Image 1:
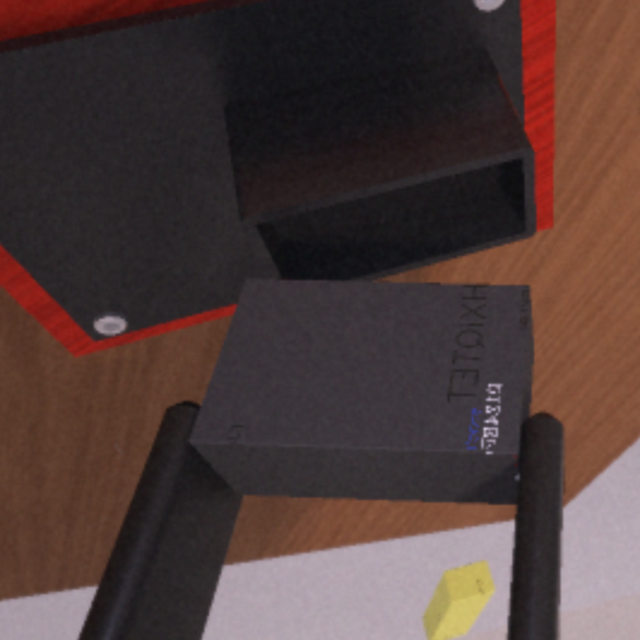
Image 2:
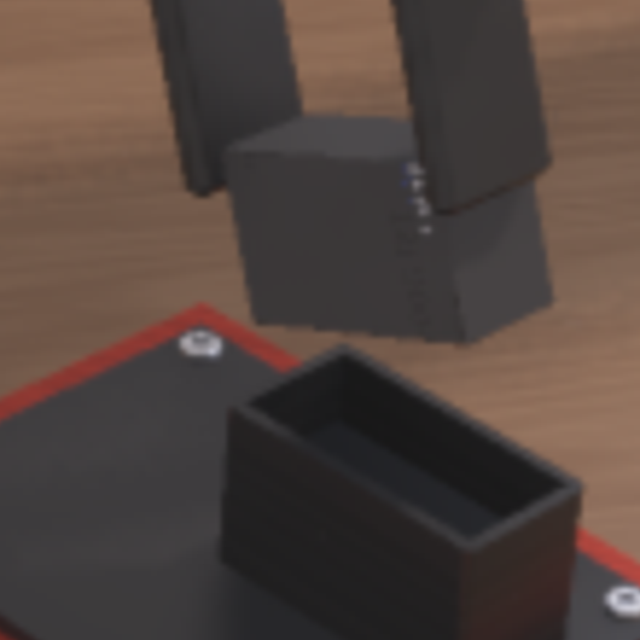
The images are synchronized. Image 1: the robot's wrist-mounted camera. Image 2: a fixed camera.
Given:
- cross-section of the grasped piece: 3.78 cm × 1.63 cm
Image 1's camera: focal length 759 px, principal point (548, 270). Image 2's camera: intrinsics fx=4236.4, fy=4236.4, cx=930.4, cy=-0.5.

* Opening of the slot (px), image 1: (403, 228)
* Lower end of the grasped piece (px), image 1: (398, 315)
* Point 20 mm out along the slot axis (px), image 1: (435, 334)
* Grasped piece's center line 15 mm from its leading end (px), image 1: (379, 412)
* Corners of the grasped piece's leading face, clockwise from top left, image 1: (246, 277), (530, 284), (534, 349), (282, 342)
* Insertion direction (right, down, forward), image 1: [-0.33, -0.77, 0.55]
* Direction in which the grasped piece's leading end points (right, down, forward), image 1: [0.04, -0.79, 0.61]
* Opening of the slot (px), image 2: (405, 443)
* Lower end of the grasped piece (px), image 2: (402, 314)
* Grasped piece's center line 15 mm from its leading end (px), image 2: (382, 201)
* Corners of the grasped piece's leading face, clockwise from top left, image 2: (252, 324), (342, 284), (555, 304), (467, 346)
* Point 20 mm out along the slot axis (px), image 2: (417, 311)
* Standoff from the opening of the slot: 16.6 mm
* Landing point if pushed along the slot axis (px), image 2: (392, 423)
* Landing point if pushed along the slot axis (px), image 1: (374, 227)
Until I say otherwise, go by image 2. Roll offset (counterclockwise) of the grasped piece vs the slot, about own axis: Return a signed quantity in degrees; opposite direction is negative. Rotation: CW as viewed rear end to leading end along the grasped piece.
+1
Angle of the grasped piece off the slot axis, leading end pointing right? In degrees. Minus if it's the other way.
+15
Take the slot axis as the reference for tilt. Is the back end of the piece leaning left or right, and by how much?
Left, 15°
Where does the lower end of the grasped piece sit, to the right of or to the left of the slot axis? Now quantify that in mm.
1.9 mm left
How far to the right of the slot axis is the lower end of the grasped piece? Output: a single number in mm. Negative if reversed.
-1.9
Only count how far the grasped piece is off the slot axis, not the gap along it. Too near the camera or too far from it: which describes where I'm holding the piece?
Too far from it.
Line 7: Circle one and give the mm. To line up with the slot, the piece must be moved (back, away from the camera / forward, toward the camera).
Forward, toward the camera, 4.3 mm
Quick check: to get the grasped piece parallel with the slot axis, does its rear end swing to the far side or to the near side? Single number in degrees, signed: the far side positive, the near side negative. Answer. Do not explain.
-16
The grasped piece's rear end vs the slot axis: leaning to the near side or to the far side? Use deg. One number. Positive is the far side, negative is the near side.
+16
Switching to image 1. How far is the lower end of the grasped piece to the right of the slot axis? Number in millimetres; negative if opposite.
-4.2
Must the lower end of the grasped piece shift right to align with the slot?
Yes
